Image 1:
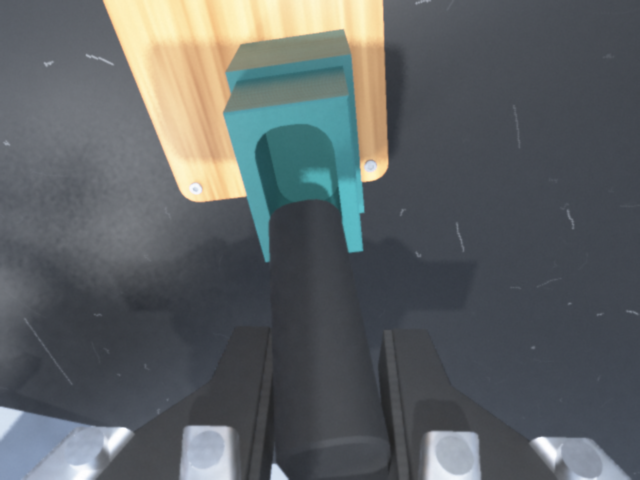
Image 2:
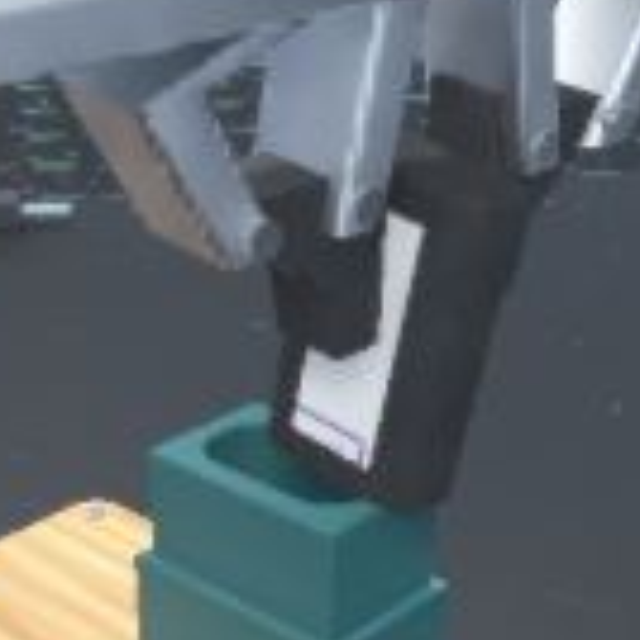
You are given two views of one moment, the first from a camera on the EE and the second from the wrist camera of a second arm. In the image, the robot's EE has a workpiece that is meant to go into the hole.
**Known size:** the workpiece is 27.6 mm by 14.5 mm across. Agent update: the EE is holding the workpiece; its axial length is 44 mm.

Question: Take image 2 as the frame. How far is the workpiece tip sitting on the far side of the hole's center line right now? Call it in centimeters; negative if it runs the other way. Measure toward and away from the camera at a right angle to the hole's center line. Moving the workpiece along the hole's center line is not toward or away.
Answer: -0.7

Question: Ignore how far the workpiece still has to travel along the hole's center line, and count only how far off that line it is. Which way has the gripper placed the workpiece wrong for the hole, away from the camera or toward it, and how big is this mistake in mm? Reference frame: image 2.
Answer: Toward the camera, 7 mm.

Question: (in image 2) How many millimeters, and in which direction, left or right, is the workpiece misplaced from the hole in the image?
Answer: 9 mm, right

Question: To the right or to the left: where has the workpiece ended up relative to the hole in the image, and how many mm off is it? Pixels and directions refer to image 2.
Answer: To the right, 9 mm

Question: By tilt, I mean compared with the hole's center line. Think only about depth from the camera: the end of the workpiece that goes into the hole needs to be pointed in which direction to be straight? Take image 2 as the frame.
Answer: Toward the camera

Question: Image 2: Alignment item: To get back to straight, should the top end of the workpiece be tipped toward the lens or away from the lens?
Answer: The top end should be tipped 2° away from the lens.

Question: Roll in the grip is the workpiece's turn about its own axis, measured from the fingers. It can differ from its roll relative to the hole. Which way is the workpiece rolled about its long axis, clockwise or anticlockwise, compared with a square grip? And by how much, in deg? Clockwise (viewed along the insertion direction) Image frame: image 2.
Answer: Anticlockwise, 8°

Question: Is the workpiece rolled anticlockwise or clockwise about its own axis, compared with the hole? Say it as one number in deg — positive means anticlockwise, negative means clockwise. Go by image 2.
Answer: +1

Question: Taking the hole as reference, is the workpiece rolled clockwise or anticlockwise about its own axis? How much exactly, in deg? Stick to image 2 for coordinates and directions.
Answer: Anticlockwise, 1°
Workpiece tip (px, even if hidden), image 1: [311, 247]
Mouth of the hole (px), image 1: [301, 191]
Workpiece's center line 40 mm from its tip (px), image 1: [336, 448]
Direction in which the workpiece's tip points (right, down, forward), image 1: [-0.11, -0.71, 0.69]
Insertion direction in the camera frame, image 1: [-0.02, -0.62, 0.78]
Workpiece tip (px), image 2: [356, 463]
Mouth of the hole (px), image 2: [291, 462]
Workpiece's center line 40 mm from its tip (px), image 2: [417, 188]
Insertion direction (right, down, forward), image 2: [-0.02, 0.86, 0.51]
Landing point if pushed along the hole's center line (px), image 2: [355, 488]
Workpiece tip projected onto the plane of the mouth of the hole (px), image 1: [311, 236]

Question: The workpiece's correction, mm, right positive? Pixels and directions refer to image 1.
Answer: -2 mm
